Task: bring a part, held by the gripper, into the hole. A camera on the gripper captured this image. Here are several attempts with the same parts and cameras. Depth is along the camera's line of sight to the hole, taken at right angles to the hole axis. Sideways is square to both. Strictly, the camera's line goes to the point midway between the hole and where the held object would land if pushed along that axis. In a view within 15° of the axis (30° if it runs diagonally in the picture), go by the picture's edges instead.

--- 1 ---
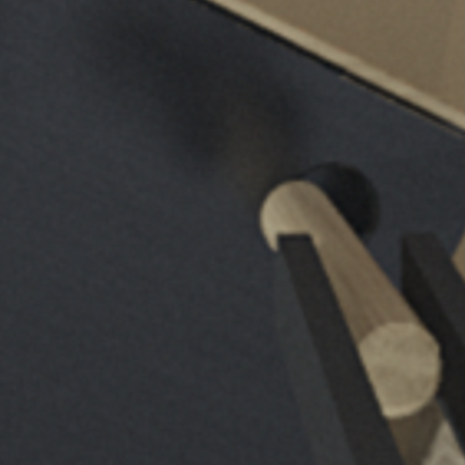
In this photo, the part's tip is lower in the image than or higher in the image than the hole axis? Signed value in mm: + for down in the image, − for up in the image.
0.0

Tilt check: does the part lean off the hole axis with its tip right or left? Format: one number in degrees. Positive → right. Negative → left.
+1

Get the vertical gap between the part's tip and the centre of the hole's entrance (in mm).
0.2

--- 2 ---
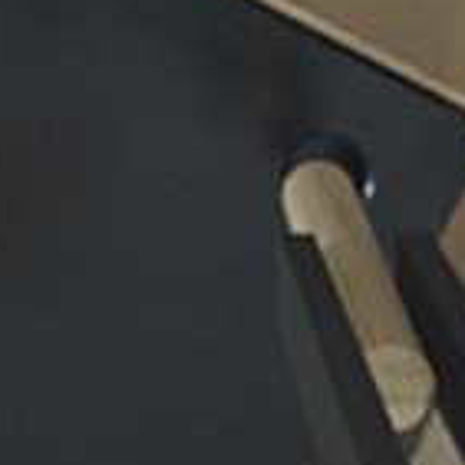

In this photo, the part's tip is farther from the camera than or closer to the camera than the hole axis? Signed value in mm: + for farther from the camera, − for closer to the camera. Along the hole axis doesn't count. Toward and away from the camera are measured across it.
-3.9

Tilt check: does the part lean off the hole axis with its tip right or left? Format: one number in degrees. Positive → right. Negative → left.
+3

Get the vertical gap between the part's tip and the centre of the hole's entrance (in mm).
11.1

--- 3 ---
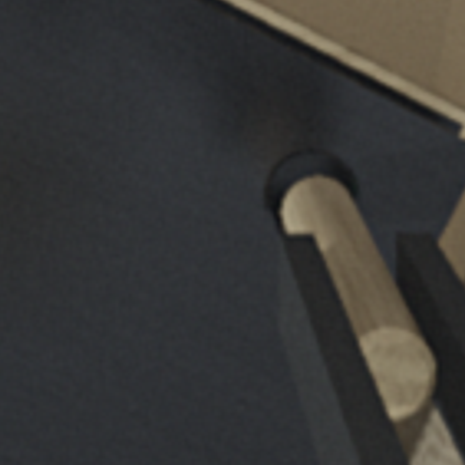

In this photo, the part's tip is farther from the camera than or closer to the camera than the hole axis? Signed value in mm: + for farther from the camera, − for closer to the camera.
0.0

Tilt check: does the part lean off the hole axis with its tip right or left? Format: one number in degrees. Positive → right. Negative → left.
0

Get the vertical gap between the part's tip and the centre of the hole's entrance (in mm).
4.0

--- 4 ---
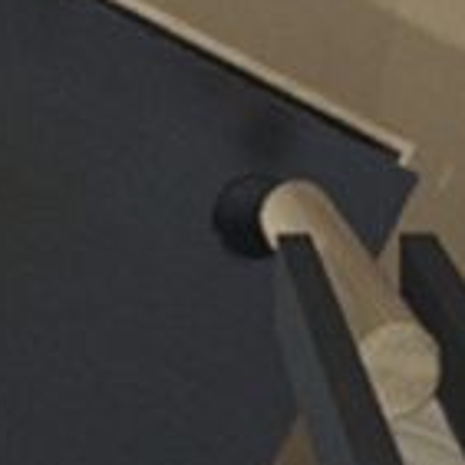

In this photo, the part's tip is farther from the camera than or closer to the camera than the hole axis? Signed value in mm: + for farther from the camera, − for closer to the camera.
-5.4

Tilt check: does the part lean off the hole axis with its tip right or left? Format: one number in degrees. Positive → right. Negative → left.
-5

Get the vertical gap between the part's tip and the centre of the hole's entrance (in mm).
15.3

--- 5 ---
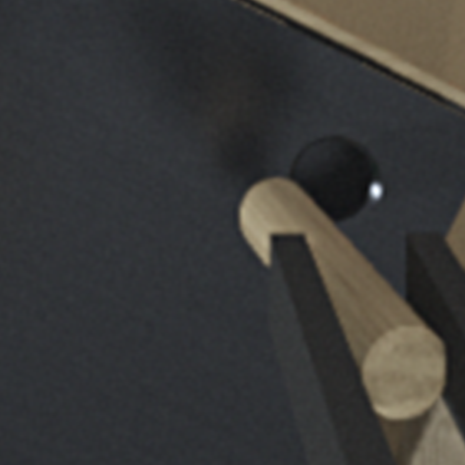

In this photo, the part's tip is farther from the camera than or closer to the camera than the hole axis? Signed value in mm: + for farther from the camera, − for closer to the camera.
-6.2

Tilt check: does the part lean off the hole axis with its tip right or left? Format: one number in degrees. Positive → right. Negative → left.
-6

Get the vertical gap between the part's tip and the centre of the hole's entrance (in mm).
10.2

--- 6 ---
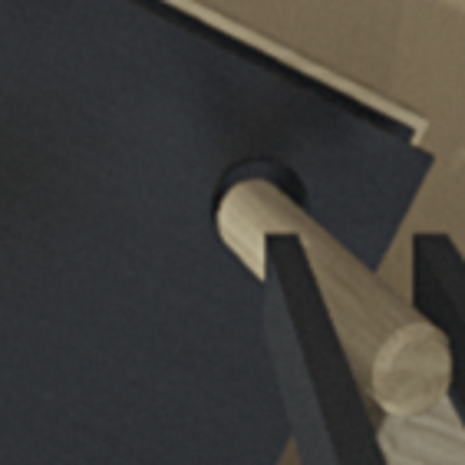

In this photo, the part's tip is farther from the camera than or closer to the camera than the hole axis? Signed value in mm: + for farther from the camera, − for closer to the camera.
-0.9

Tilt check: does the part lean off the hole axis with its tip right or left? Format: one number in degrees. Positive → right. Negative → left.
-17

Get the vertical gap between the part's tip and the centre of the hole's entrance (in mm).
2.8

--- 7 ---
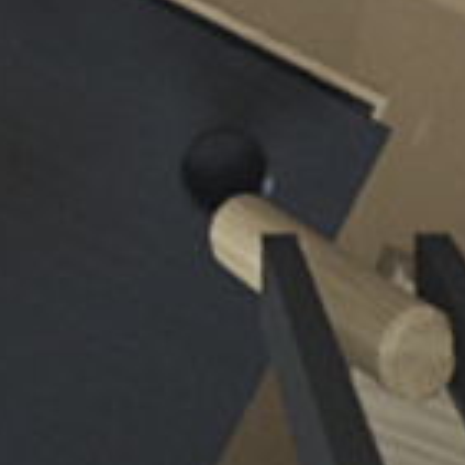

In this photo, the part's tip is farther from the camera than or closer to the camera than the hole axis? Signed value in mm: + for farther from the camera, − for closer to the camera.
+2.4

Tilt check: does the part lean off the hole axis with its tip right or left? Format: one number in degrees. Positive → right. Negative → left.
-20

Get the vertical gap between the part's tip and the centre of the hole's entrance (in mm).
13.7

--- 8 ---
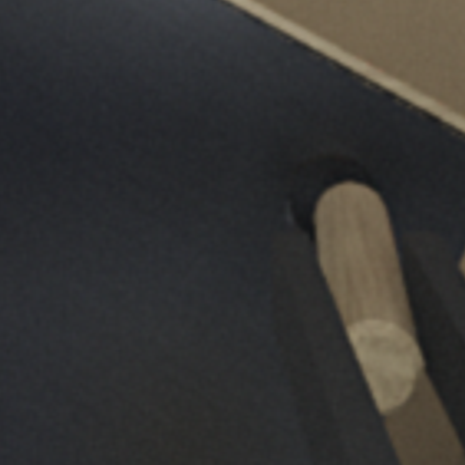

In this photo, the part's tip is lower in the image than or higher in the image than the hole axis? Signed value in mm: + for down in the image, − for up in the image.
+0.1

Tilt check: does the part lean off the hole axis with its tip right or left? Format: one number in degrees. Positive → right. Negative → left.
0

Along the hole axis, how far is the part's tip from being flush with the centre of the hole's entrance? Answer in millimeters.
Can't tell exactly from nearly end-on: probably 0 to 18 mm. A side view would settle it.
